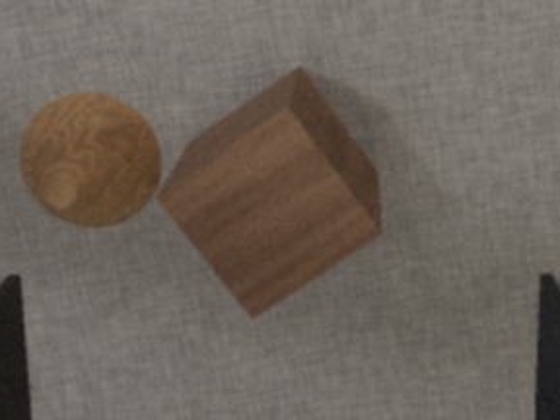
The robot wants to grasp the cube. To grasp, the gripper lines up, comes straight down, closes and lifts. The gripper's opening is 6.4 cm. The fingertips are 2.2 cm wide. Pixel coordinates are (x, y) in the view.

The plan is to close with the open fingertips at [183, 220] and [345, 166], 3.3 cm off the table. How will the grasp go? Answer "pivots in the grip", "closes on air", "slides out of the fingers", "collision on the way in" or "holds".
collision on the way in
